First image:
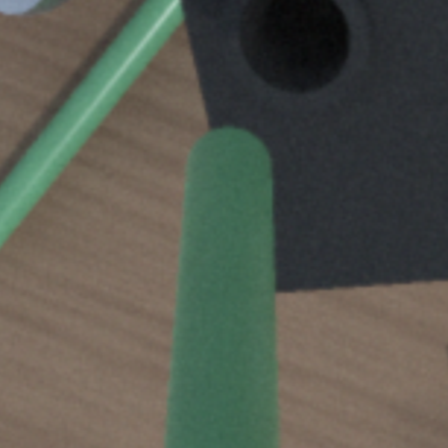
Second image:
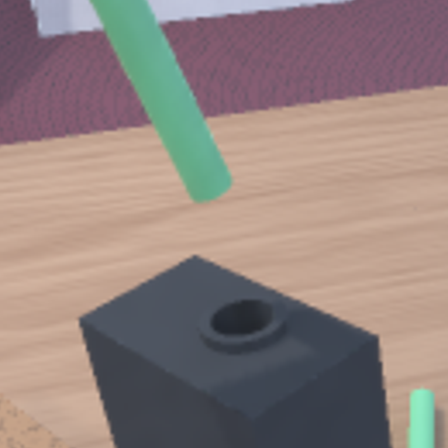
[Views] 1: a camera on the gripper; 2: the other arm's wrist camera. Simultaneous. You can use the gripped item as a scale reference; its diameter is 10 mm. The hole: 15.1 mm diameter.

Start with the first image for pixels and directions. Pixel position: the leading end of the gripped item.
(229, 167)
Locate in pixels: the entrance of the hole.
(294, 37)
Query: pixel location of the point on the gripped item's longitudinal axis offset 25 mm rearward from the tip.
(226, 265)
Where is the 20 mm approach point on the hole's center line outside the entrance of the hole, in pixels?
(257, 90)
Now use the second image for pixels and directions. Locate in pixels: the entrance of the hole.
(242, 317)
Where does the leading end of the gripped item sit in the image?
(211, 187)
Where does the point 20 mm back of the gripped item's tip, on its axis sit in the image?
(173, 110)
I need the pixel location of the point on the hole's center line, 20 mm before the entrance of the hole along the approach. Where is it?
(227, 239)
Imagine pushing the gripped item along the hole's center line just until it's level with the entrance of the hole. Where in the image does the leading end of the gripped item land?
(234, 305)
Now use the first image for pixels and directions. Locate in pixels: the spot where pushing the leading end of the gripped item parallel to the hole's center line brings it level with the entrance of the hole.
(285, 81)
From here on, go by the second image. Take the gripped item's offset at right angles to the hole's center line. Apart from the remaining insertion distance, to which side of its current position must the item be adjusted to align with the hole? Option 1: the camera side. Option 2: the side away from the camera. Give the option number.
1
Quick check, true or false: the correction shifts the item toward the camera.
True
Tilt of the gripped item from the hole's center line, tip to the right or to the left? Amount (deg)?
13.3° right
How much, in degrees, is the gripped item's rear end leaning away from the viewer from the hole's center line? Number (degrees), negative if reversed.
-5.1
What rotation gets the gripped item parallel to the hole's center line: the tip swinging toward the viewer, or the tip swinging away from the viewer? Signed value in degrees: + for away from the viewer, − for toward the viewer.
-5.1
